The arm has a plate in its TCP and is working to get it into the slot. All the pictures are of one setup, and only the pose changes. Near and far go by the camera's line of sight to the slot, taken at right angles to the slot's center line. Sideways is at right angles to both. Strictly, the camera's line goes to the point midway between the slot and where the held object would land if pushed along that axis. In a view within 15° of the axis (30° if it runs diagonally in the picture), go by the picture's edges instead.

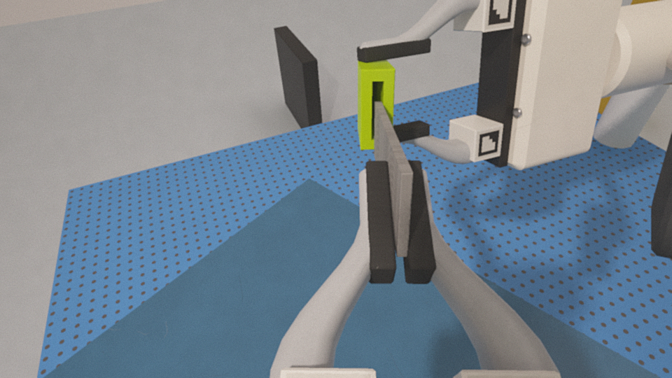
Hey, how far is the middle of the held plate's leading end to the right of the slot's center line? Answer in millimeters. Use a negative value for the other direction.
-2.0

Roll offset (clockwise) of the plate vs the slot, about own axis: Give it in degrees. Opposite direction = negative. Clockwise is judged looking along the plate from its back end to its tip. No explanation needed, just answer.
0

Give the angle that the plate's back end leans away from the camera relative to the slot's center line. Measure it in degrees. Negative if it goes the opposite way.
0
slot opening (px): (377, 111)
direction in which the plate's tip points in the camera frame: [0.02, -0.43, 0.90]

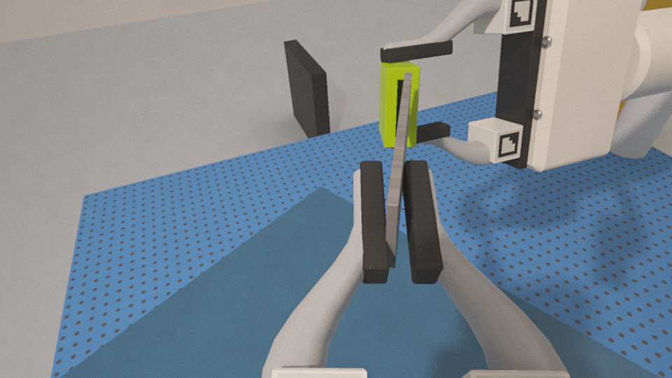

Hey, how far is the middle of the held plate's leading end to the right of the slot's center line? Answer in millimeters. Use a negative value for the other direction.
+0.6

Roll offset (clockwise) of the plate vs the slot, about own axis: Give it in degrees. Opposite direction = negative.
-1

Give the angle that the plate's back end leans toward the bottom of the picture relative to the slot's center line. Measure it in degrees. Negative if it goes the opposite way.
+17
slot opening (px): (401, 109)
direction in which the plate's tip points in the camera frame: [0.19, -0.64, 0.74]

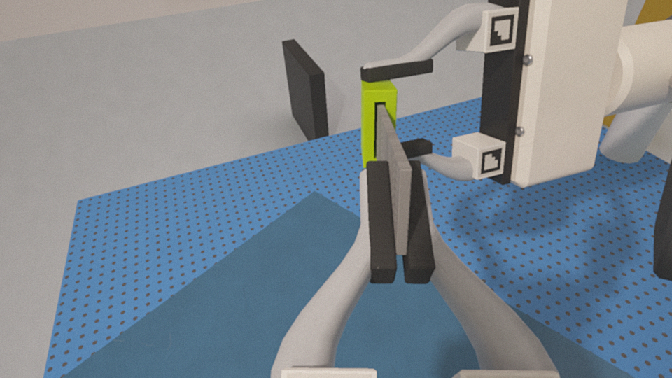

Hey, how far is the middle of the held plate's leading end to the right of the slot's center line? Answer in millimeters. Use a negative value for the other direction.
0.0

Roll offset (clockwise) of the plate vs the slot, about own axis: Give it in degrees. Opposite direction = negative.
0

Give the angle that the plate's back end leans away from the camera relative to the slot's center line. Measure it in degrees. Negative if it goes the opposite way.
0
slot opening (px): (379, 131)
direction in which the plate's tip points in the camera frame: [0.04, -0.41, 0.91]

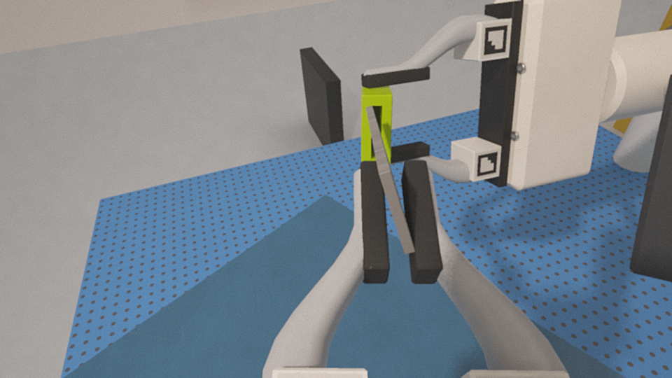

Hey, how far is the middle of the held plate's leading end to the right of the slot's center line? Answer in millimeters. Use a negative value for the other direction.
-0.2

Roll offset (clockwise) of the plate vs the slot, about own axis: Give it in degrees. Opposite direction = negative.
-18

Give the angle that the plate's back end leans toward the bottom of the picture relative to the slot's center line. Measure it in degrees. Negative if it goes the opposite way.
+1
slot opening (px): (376, 133)
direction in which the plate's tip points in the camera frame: [0.04, -0.41, 0.91]

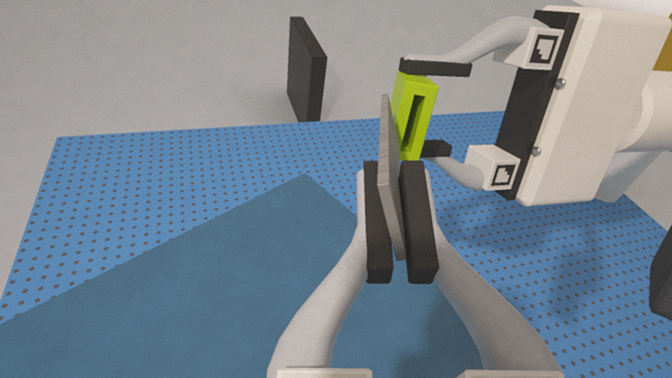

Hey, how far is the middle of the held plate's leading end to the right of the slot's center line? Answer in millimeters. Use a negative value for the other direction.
-7.1

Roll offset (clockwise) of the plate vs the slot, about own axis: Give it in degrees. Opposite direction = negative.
-25

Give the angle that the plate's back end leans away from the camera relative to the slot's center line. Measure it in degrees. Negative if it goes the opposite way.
+3
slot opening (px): (412, 124)
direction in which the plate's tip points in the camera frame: [0.12, -0.50, 0.86]

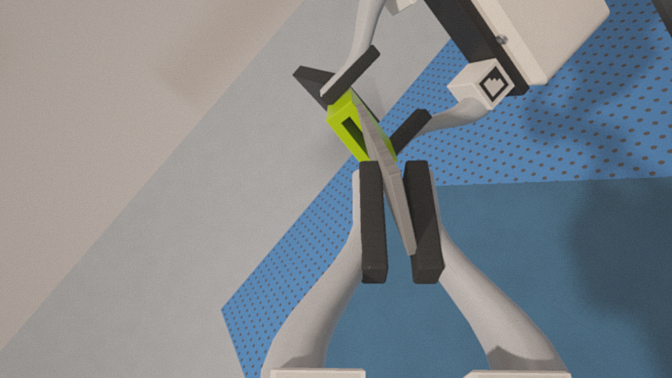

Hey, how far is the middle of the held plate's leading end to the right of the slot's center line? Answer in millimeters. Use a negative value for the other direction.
+1.8

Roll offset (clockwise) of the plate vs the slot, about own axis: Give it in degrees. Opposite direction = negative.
+23
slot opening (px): (362, 141)
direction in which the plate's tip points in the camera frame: [-0.05, -0.42, 0.91]

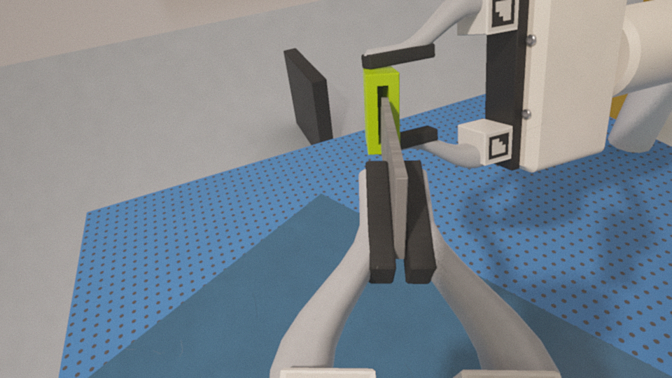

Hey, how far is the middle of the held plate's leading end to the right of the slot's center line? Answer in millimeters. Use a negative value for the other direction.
+0.4

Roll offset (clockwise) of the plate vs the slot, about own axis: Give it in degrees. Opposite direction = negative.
+1

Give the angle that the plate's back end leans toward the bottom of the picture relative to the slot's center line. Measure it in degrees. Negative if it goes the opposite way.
+5
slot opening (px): (383, 115)
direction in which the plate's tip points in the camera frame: [0.07, -0.46, 0.88]
